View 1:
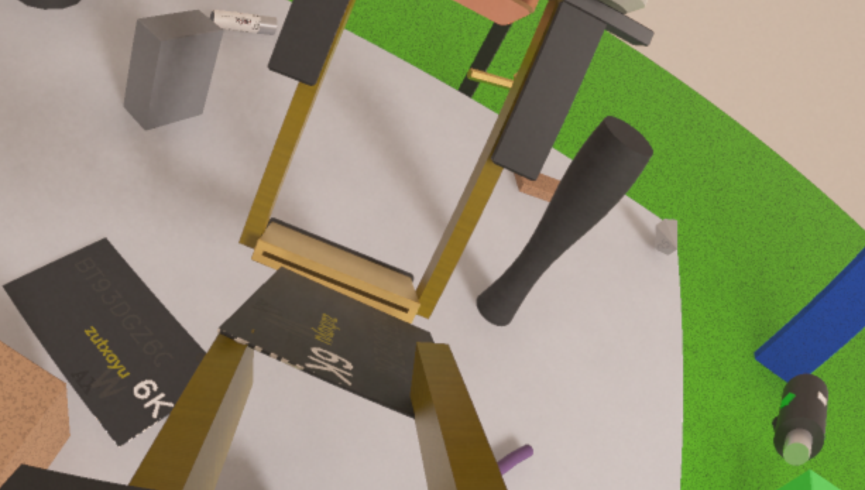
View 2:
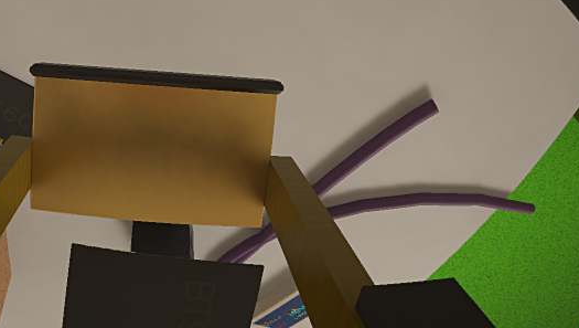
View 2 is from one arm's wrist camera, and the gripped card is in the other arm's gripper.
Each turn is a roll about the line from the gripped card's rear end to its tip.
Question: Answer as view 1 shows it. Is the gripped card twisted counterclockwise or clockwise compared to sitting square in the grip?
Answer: Clockwise

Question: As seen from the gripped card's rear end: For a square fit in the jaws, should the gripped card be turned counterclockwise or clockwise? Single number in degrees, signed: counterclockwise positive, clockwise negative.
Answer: 19.9
